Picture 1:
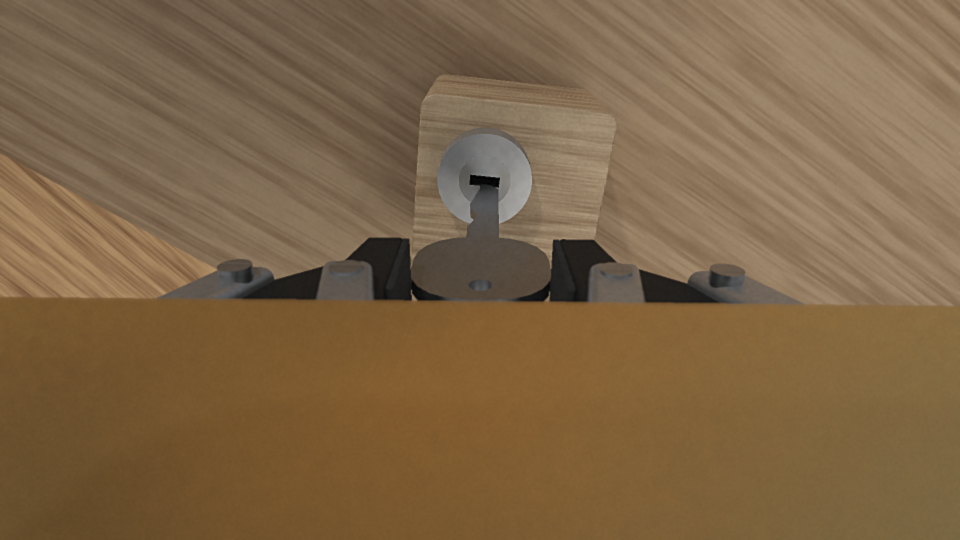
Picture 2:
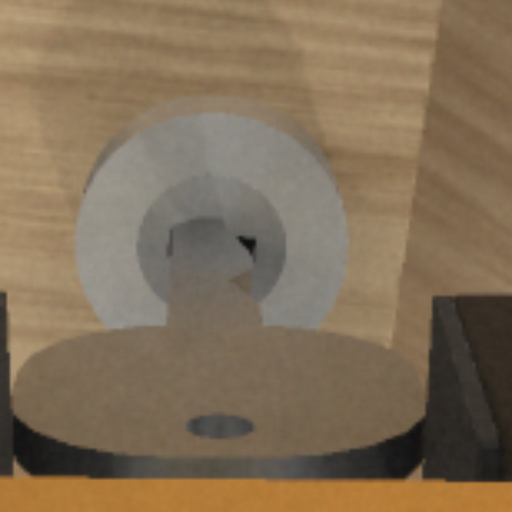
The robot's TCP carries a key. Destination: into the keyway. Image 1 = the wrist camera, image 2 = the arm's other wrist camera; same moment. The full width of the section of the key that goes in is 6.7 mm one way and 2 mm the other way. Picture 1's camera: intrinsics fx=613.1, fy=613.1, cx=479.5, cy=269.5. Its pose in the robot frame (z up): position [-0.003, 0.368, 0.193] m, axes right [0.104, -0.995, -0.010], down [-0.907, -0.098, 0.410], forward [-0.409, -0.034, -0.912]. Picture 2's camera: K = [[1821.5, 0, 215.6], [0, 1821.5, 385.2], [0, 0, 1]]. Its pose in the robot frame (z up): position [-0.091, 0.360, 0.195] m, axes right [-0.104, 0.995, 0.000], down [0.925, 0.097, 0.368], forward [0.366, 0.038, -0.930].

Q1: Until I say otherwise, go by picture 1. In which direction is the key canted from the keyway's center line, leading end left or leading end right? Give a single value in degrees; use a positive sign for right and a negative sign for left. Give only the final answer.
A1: 1
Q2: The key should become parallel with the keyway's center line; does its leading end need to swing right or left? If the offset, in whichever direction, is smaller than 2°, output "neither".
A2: neither
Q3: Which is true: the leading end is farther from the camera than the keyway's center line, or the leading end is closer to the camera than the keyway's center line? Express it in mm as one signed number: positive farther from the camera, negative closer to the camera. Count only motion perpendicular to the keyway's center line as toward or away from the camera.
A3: 1.8
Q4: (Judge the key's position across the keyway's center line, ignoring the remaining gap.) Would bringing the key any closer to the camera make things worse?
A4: No
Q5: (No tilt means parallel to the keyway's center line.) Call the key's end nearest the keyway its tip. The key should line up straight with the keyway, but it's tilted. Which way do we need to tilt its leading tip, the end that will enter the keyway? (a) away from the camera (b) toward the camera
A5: a
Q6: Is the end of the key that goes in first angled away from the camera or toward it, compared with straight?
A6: toward
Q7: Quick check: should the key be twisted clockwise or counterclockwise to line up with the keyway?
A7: clockwise
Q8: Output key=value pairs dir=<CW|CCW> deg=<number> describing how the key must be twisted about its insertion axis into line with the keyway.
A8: dir=CW deg=6
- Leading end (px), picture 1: [484, 188]
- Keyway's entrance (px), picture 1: [484, 181]
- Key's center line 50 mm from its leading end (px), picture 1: [480, 285]
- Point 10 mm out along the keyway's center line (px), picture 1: [484, 193]
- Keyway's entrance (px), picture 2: [211, 248]
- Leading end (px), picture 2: [212, 228]
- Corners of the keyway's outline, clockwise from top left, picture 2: [170, 229], [256, 237], [252, 266], [167, 258]
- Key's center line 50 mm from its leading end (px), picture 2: [219, 435]
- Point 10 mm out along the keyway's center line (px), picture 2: [211, 285]
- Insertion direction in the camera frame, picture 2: [0.00, -0.37, 0.93]
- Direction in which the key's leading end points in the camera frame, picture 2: [-0.01, -0.32, 0.95]
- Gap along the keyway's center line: 0.2 mm
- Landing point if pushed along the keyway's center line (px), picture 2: [212, 227]
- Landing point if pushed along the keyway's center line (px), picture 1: [484, 188]
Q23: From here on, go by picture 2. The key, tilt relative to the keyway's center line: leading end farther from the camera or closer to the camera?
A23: Farther
